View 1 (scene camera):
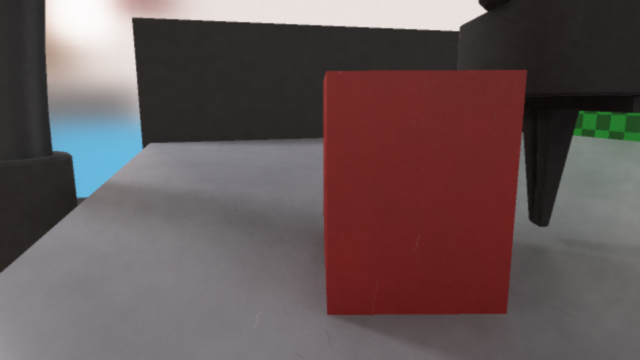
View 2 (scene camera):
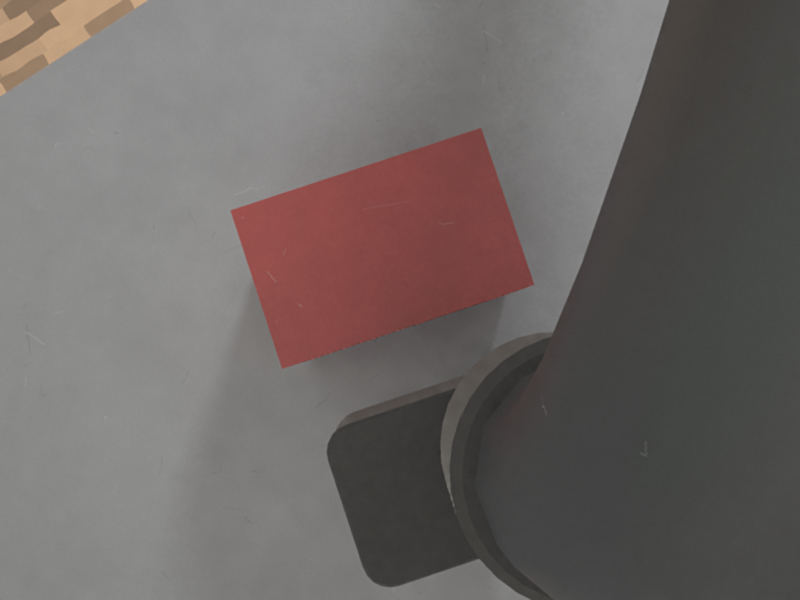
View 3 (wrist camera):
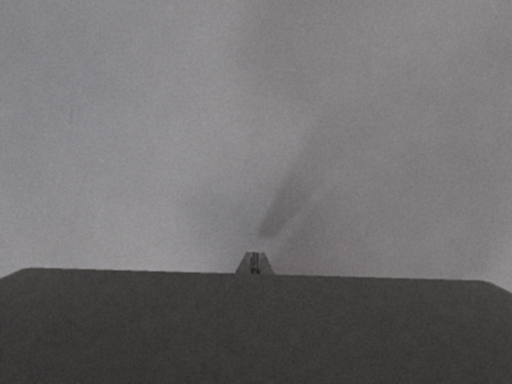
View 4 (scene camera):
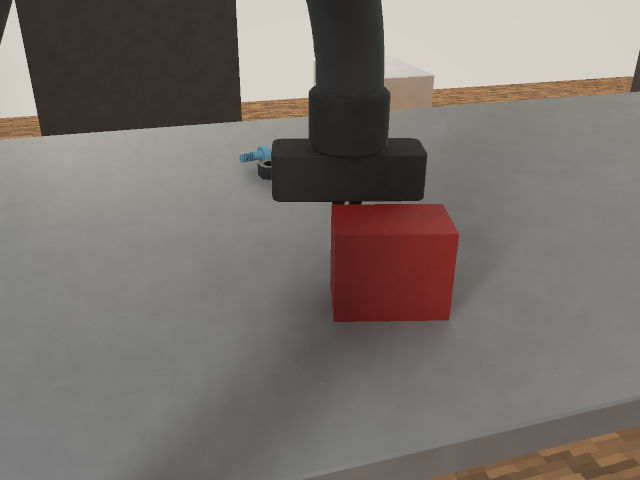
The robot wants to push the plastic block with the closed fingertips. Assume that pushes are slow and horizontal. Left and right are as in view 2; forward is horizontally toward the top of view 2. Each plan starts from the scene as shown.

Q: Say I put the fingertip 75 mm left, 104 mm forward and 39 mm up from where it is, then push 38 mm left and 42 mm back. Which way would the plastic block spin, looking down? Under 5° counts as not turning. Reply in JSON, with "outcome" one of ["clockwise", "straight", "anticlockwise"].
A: {"outcome": "anticlockwise"}

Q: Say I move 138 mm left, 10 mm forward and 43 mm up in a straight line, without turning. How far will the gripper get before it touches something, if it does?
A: All the way

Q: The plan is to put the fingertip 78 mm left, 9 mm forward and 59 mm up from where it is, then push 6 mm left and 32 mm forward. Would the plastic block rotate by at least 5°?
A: Yes.

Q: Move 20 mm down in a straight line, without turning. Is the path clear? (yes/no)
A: no

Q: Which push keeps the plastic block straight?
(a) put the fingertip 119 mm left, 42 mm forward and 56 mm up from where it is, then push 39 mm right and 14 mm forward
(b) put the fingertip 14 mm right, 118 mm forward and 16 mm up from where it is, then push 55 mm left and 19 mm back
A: (a)
